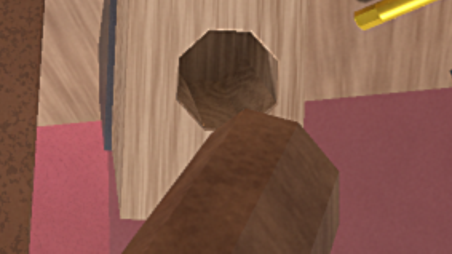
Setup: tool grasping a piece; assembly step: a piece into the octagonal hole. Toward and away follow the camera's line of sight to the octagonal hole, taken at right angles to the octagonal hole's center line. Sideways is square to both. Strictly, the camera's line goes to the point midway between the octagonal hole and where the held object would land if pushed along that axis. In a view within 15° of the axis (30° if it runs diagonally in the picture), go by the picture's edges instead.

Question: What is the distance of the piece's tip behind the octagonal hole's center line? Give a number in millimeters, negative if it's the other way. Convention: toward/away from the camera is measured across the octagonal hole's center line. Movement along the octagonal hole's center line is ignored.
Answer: 3.8
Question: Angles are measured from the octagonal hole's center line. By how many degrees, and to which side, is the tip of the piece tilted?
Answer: 29° to the right
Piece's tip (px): (271, 177)
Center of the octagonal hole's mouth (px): (228, 80)
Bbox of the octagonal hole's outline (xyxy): [177, 30, 278, 130]
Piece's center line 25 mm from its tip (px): (237, 243)
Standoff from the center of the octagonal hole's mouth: 41.2 mm
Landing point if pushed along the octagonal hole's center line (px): (227, 95)
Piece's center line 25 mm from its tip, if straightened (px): (312, 252)
